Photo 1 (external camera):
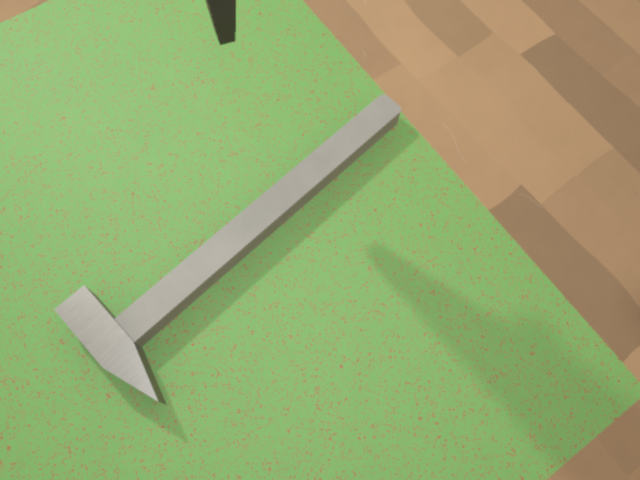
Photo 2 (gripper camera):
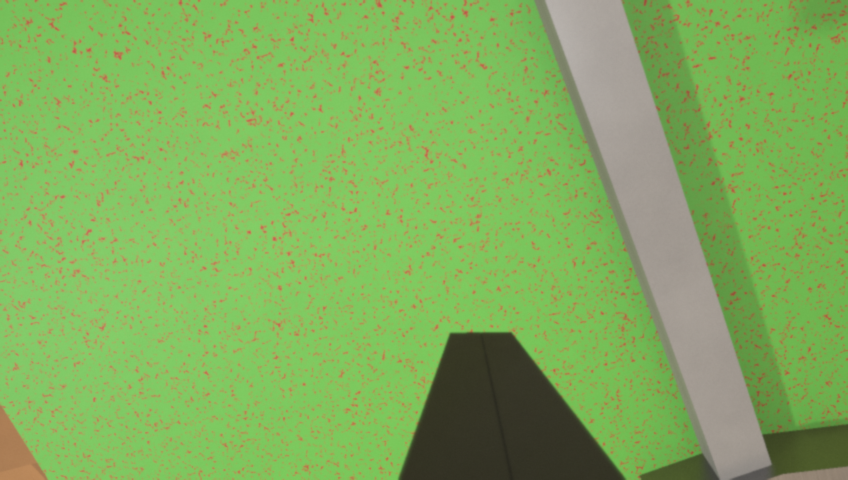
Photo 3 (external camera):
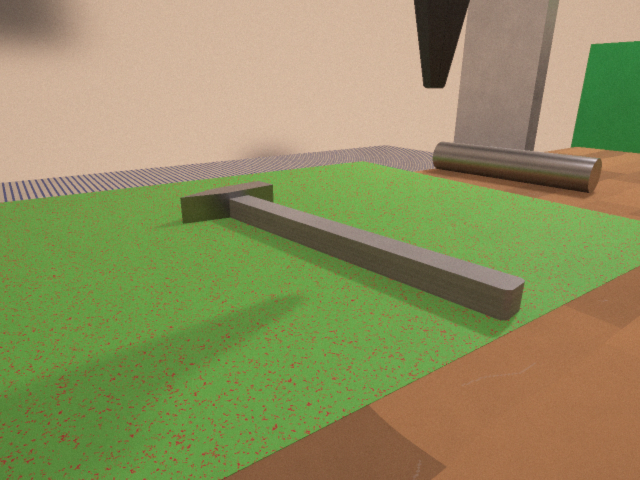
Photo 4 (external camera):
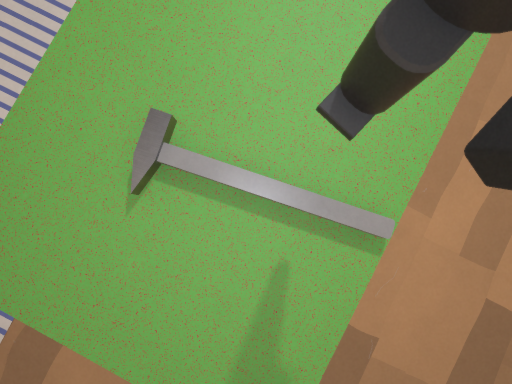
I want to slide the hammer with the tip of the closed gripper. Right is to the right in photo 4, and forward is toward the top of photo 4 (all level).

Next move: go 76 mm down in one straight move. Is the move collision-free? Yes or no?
Yes
